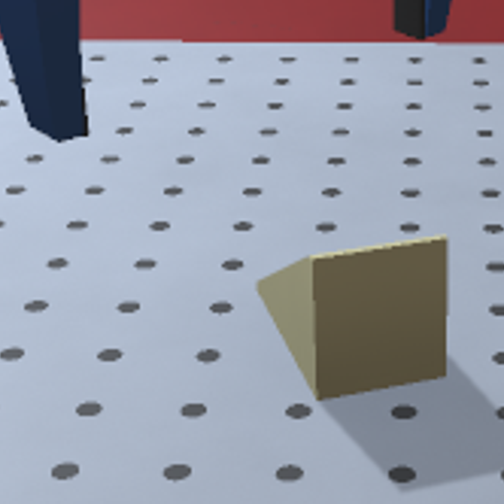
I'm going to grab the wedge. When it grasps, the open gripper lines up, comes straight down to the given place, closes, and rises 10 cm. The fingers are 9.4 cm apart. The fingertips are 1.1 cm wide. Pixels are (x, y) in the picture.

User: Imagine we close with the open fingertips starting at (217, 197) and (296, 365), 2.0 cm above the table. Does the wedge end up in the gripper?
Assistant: No
